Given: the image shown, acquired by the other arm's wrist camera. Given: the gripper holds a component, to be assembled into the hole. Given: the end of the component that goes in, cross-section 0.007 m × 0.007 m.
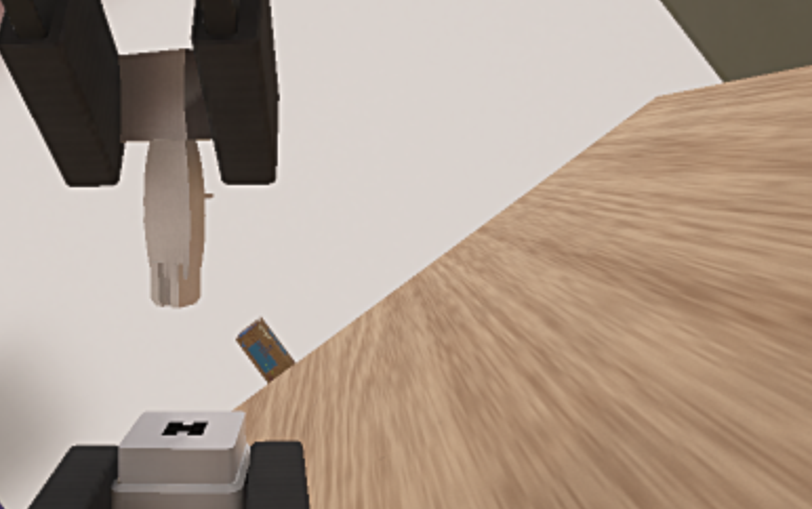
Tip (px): [176, 305]
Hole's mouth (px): [185, 428]
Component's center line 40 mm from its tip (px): [172, 100]
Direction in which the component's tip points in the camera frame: [0.02, 1.00, 0.02]
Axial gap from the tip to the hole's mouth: 24.2 mm
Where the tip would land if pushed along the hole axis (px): [178, 427]
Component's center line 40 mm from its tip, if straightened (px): [172, 100]

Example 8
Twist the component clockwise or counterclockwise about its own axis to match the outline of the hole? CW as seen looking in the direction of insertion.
Counterclockwise

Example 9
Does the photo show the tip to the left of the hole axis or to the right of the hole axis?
Left

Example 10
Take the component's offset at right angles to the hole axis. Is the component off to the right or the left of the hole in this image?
The left

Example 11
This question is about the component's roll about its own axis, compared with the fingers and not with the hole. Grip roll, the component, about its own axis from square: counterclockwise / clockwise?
Clockwise

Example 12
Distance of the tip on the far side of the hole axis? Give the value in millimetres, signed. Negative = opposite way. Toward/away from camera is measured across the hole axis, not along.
0.8
